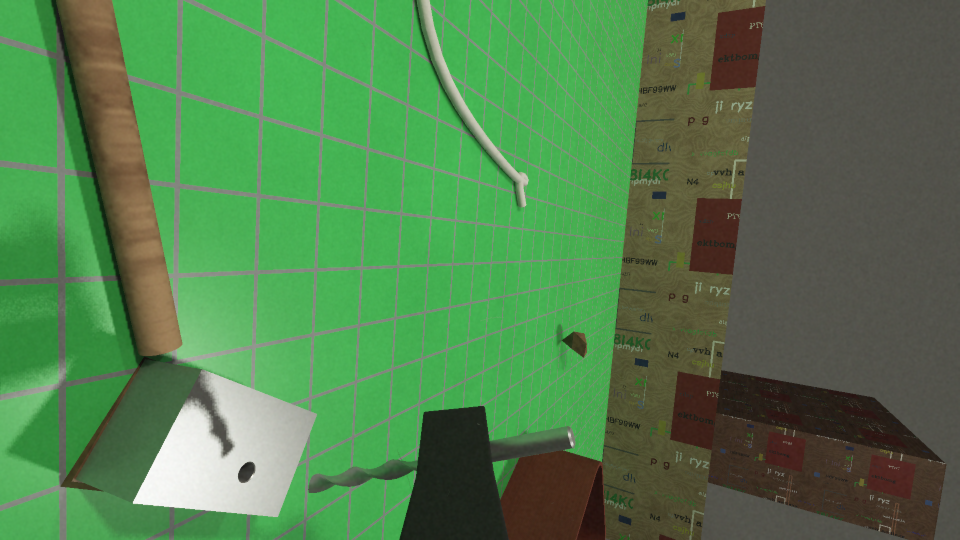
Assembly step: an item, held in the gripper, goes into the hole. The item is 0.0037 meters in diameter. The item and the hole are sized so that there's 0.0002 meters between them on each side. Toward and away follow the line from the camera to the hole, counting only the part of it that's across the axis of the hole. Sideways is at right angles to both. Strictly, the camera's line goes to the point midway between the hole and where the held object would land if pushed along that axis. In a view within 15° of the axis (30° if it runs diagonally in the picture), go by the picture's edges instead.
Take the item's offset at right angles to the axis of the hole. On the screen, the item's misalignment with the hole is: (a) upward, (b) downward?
(a) upward

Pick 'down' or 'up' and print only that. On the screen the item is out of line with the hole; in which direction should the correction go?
down

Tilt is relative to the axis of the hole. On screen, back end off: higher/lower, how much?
Higher, 19°

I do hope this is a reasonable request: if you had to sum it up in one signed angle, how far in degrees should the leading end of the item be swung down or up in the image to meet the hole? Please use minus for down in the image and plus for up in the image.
+19°

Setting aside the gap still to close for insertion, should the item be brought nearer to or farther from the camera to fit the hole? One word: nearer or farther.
nearer

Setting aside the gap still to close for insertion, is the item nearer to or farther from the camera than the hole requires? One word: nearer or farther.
farther

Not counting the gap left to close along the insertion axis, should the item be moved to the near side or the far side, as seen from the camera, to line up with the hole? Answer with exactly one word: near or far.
near
